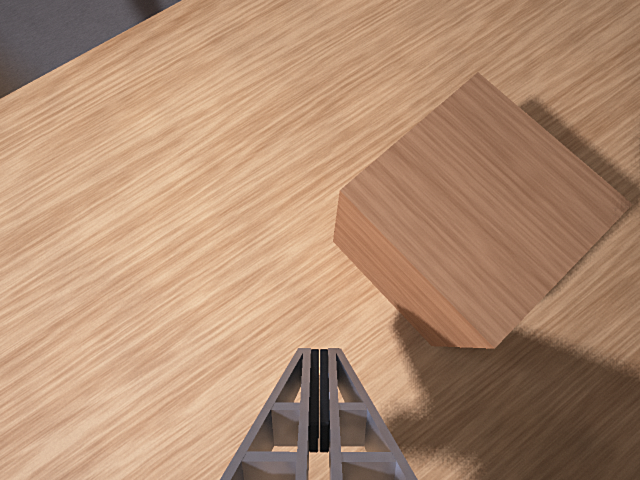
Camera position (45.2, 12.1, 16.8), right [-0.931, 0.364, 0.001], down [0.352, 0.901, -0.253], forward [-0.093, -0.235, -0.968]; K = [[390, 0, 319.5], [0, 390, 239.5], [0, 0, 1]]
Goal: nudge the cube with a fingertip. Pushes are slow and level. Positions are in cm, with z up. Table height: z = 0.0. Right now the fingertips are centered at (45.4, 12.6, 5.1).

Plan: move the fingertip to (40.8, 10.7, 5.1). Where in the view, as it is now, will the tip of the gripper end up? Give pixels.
(434, 244)

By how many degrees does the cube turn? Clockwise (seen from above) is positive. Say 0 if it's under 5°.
0

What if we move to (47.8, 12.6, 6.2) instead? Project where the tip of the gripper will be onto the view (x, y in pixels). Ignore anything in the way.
(230, 400)

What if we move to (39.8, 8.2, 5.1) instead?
(428, 163)

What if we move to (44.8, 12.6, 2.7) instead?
(335, 351)
